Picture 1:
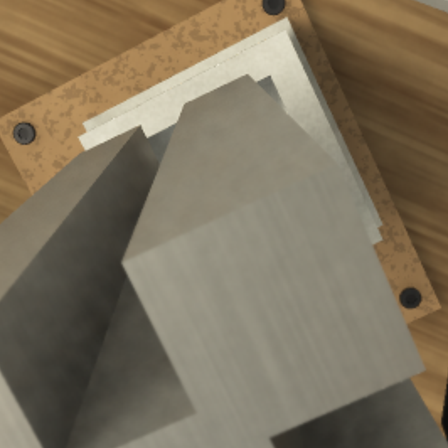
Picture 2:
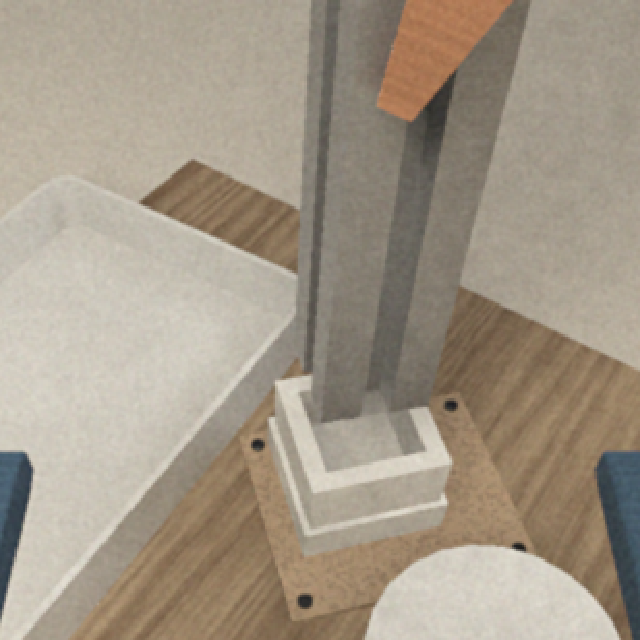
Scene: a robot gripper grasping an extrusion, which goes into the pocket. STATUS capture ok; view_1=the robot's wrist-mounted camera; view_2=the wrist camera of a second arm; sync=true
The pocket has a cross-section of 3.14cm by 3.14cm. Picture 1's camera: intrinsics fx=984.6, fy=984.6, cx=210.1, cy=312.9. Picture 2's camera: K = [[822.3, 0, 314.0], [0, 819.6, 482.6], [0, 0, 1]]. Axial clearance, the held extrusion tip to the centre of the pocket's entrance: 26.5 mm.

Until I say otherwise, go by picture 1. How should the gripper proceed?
Swing the extrusion's tail end 2° left, pivoting on its tip. Move the extrusion 4.3 mm right and 2.2 mm down in the image. Then push it straight in.
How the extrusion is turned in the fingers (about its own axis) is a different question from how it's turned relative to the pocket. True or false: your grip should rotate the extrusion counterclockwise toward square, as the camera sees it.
False
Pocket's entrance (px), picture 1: [231, 188]
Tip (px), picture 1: [201, 198]
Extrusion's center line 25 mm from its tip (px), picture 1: [200, 226]
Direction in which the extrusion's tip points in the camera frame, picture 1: [0.00, -0.27, 0.96]
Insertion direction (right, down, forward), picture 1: [0.04, -0.27, 0.96]
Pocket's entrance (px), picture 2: [361, 421]
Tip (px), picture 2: [359, 374]
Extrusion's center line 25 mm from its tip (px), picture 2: [369, 306]
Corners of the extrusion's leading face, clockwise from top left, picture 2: [294, 343], [394, 329], [427, 406], [320, 423]
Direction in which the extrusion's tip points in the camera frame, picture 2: [-0.05, 0.58, 0.82]
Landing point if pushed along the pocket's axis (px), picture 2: [351, 430]
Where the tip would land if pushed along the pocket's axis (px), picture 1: [209, 176]
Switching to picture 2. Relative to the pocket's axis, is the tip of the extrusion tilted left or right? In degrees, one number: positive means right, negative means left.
0
